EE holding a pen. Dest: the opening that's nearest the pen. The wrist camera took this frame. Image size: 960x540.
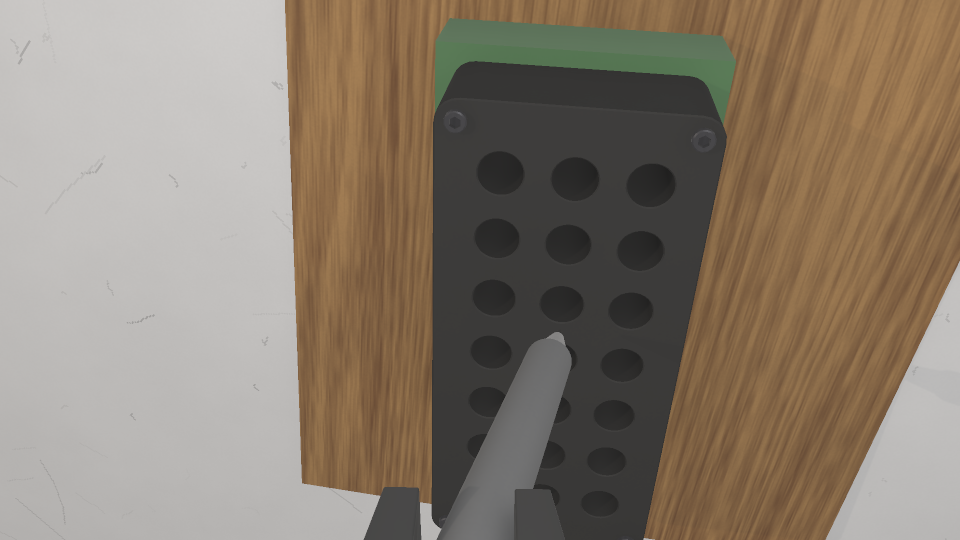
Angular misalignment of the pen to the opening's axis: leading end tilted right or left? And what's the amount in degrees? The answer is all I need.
Right, 6°
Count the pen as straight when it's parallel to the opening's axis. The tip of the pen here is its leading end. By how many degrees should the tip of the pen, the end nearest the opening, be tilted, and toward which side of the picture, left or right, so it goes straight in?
6° to the left
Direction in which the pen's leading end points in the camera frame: [0.22, -0.24, 0.95]
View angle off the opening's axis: 33°
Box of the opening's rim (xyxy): [540, 287, 583, 322]
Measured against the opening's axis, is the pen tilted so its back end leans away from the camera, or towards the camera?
Towards
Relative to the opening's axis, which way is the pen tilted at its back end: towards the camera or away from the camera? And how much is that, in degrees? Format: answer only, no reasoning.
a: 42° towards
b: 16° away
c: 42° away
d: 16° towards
d
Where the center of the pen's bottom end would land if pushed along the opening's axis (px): (561, 307)
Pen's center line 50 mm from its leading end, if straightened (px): (551, 474)
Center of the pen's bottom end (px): (560, 331)
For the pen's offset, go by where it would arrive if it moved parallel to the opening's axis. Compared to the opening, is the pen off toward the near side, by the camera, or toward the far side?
Toward the far side, 0.7 mm.
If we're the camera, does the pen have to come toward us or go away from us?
toward us
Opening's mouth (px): (561, 305)
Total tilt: 18°
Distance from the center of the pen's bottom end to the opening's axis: 0.7 mm
